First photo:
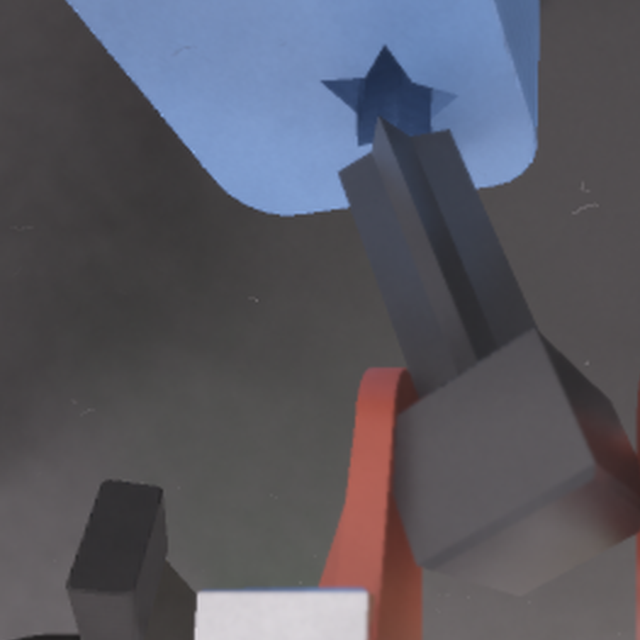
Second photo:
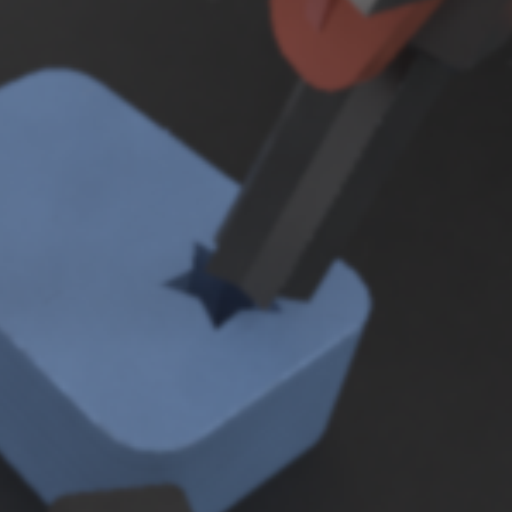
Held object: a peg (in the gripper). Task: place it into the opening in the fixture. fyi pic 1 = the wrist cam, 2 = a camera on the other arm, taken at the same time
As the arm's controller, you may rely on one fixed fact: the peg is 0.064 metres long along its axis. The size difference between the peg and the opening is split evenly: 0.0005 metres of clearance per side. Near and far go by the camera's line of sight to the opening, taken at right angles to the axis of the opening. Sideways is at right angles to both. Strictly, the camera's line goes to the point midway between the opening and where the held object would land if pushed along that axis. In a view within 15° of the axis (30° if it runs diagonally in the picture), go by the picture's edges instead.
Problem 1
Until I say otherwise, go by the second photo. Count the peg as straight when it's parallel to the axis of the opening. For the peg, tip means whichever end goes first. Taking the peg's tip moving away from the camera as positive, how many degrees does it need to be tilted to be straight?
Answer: 17°

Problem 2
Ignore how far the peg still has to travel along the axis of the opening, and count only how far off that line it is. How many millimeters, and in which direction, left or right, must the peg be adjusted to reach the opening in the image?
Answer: 3.8 mm, left

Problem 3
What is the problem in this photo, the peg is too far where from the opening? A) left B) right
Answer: B

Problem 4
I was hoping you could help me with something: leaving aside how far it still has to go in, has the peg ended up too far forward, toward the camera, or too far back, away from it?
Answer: forward

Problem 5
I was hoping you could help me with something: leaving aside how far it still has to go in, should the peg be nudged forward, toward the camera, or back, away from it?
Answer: back

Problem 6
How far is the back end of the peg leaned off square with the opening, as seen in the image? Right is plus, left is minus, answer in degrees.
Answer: 13°

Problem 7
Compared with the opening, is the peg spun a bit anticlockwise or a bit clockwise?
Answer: anticlockwise

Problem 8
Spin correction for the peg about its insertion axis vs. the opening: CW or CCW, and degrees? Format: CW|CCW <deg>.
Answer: CW 13
